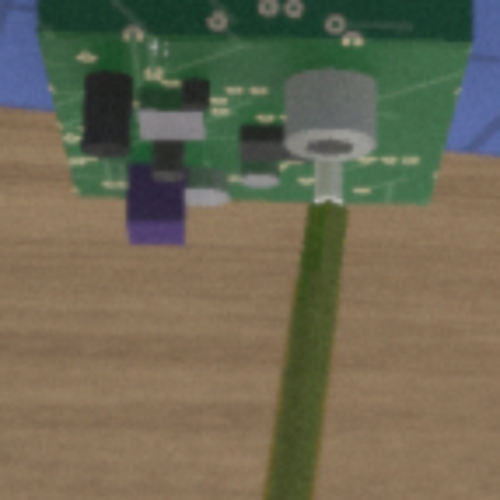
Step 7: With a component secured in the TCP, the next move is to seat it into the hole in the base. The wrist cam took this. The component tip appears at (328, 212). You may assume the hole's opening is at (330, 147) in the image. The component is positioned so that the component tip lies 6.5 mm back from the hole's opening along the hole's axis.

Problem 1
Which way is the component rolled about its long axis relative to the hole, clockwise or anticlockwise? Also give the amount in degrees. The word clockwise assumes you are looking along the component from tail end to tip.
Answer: Can't tell exactly from this view: probably between 28° clockwise and 7° anticlockwise. I'd look again from closer, or from another side.
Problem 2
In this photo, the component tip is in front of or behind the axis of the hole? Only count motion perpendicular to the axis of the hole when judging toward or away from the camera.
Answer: behind
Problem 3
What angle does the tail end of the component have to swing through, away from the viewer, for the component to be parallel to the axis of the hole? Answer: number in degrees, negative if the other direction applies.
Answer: 23
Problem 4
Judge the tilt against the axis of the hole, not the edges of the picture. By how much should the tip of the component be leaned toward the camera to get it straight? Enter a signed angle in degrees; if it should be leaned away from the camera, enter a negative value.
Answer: 23°
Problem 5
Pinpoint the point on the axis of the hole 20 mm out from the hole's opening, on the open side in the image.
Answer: (327, 330)
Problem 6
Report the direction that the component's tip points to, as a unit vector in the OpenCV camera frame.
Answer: [0.12, -0.77, 0.62]
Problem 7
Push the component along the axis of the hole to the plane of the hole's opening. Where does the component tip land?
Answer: (329, 154)
